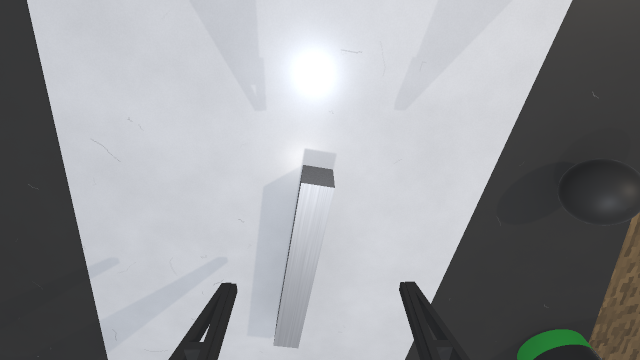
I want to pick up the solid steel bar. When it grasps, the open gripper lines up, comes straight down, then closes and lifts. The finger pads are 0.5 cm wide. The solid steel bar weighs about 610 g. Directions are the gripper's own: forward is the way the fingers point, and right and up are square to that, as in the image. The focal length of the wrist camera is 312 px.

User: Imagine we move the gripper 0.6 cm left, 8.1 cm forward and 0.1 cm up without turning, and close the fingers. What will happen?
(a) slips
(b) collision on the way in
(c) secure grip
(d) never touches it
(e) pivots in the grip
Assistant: e

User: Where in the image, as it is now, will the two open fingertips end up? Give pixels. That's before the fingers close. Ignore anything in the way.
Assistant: [256, 187] and [359, 187]

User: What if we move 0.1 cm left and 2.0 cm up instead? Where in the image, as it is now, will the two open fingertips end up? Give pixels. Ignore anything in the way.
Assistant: [227, 247] and [402, 246]

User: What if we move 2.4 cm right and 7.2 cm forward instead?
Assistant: [303, 196] and [410, 195]

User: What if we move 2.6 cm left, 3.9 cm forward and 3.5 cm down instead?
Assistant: [214, 279] and [329, 278]

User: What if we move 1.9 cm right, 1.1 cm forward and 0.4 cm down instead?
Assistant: [288, 274] and [435, 273]
